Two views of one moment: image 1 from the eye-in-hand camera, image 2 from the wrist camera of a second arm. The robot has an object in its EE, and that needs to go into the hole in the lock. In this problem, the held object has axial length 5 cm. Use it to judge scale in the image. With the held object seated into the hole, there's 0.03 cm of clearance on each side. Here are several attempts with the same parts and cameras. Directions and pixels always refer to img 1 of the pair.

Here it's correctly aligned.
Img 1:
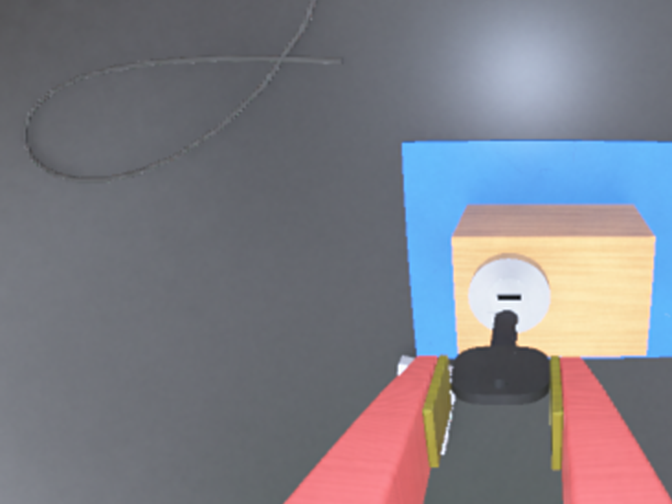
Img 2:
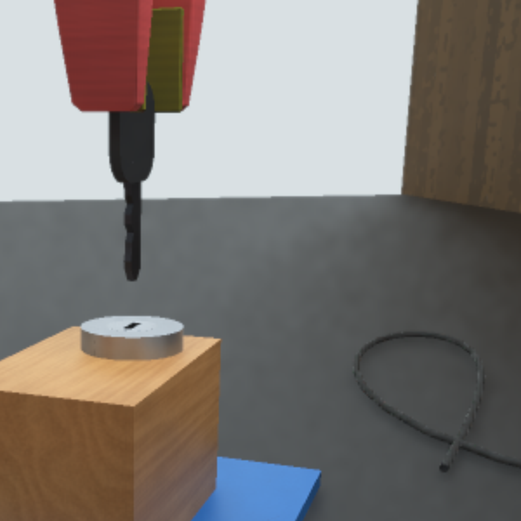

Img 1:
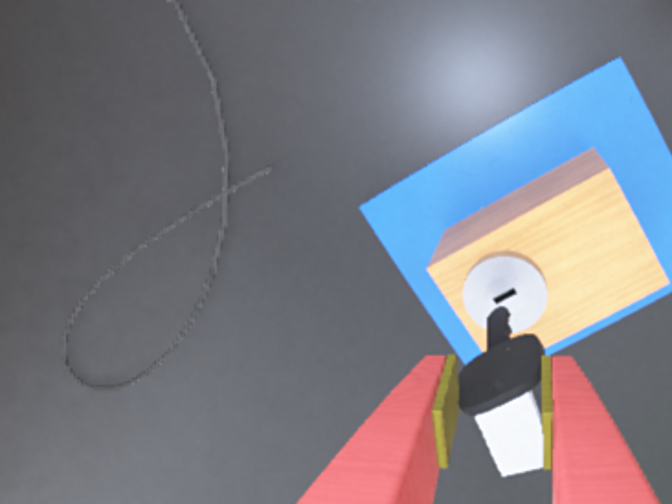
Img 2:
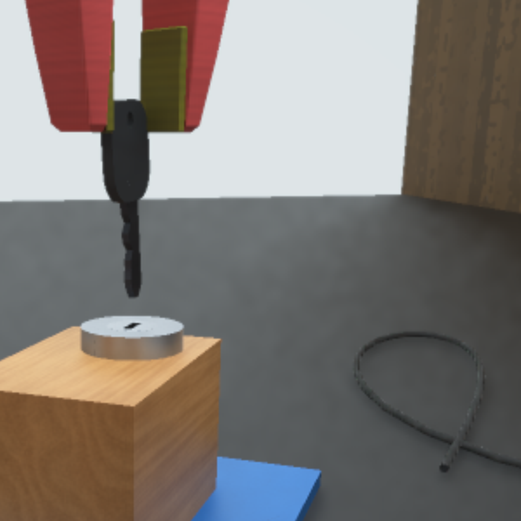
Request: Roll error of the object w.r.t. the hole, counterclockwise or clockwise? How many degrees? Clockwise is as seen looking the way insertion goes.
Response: Clockwise, 1°
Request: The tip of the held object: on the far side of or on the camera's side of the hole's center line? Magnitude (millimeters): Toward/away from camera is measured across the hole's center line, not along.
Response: Far side, 2 mm
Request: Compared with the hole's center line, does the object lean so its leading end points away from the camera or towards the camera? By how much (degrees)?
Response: Towards, 1°
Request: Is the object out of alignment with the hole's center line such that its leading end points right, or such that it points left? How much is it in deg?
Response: Left, 3°
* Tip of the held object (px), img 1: (499, 309)
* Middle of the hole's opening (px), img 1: (504, 296)
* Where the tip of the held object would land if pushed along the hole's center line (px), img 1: (500, 299)

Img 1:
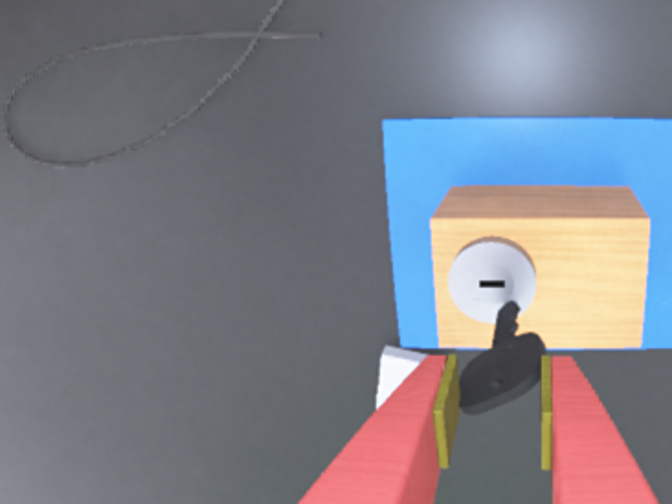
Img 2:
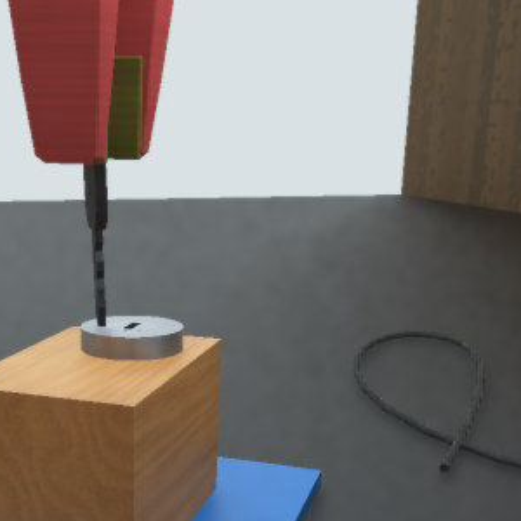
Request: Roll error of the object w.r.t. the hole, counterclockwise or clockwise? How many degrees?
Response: Counterclockwise, 30°
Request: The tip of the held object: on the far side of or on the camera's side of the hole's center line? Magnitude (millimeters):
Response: Far side, 5 mm
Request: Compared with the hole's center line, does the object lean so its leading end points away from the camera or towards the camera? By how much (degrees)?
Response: Towards, 3°
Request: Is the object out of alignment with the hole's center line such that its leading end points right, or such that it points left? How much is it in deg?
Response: Right, 1°
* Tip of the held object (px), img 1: (510, 303)
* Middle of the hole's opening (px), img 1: (491, 284)
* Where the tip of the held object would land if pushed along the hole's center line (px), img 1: (510, 302)

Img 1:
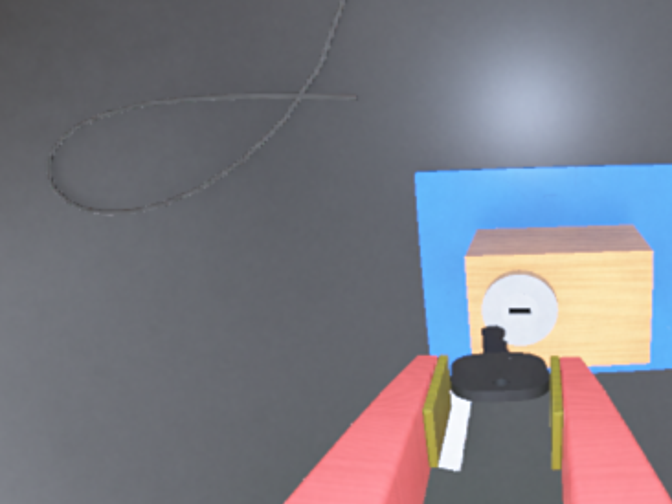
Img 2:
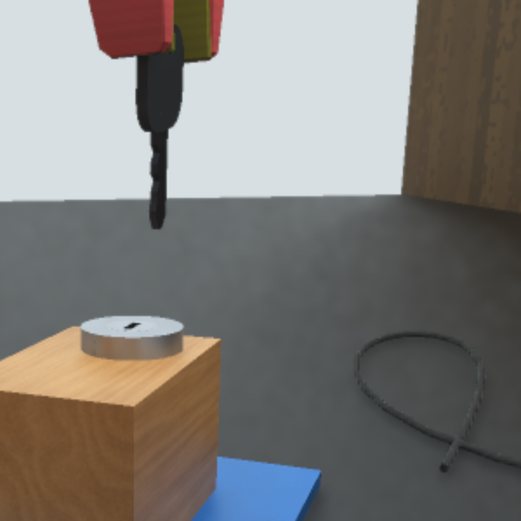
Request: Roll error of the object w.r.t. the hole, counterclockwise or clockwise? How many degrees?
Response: Clockwise, 2°
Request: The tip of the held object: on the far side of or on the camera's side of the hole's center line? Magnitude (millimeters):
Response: Camera's side, 3 mm
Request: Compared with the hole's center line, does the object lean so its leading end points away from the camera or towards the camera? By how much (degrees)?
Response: Away, 4°
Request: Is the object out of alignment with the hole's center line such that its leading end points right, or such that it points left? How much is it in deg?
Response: Left, 6°
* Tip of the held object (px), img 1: (493, 327)
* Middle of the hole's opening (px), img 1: (519, 311)
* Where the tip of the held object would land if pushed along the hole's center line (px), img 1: (497, 301)
